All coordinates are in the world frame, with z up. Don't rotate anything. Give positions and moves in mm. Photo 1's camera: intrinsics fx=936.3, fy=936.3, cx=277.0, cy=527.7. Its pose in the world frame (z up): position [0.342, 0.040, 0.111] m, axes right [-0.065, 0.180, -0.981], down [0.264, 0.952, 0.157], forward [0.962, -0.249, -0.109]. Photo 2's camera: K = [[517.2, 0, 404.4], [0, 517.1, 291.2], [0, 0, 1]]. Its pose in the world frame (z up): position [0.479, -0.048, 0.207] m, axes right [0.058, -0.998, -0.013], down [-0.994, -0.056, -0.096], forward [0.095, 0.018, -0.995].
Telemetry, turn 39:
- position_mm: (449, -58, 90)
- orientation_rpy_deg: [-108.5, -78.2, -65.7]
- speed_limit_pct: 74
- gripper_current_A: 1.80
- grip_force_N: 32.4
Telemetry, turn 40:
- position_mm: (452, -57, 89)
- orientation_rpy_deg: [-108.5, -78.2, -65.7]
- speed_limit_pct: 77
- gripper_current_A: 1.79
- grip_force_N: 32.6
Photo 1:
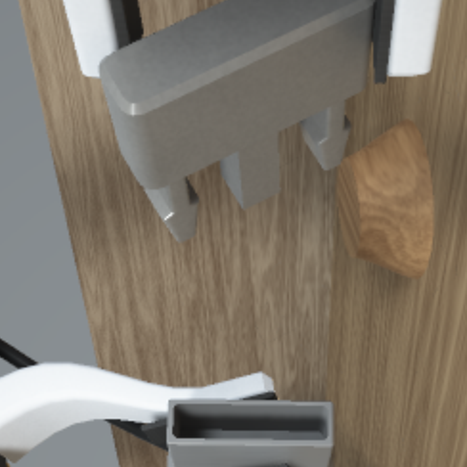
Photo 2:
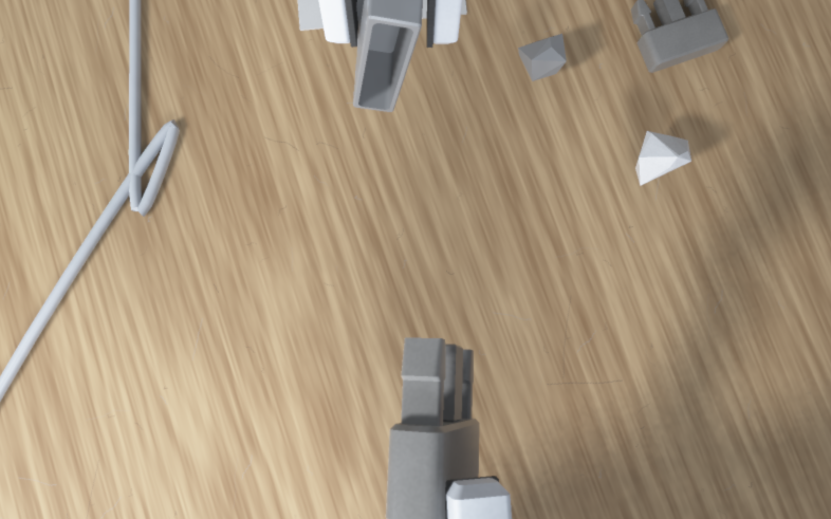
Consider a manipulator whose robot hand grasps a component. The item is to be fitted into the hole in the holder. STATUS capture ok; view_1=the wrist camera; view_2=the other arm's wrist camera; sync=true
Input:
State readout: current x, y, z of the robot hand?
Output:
(452, -57, 89)
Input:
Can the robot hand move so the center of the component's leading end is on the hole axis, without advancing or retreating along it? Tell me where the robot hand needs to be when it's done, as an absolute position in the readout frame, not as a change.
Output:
(452, -39, 92)
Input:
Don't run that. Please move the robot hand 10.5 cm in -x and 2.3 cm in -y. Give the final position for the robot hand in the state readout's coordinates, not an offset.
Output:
(347, -80, 89)
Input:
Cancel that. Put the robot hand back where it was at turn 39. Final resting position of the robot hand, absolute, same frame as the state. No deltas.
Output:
(449, -58, 90)
